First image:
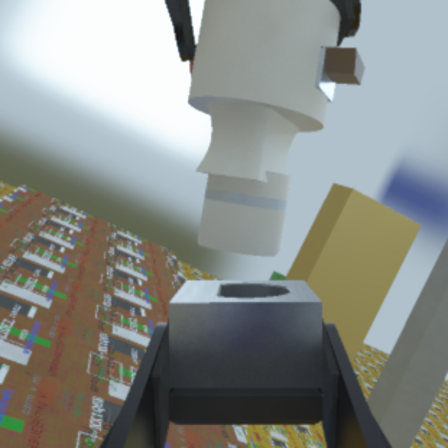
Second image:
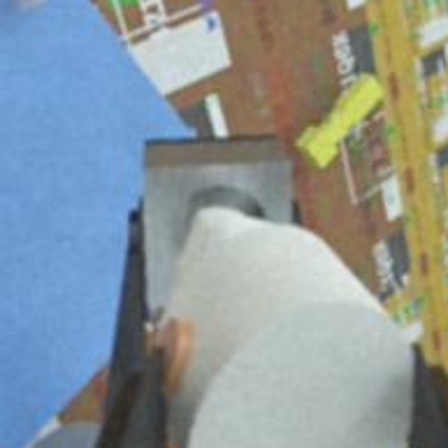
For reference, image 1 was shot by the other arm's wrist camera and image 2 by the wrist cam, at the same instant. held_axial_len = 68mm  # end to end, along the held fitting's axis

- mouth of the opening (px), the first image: x=245, y=289
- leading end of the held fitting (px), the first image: x=235, y=247
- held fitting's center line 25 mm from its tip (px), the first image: x=249, y=160
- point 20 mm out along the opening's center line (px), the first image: x=245, y=217
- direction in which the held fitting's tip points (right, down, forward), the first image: [-0.16, 0.99, -0.04]
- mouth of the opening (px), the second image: x=219, y=234
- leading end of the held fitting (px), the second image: x=210, y=254
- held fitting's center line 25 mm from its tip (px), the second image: x=237, y=303
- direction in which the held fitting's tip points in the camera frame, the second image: [-0.32, -0.24, 0.92]
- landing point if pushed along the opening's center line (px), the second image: x=207, y=236
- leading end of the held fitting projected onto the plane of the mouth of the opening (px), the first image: x=235, y=289
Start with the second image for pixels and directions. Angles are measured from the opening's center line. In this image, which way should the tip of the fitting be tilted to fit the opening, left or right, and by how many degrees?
Right, 8.9 degrees
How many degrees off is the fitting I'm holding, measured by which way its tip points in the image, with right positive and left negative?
-8.9°
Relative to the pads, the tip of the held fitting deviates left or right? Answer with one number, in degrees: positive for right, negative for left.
-18.1
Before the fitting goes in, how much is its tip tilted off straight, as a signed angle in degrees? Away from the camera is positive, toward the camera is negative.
-3.0°
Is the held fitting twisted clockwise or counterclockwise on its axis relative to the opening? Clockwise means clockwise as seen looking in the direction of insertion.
clockwise
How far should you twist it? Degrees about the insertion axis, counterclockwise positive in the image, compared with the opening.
+21.3
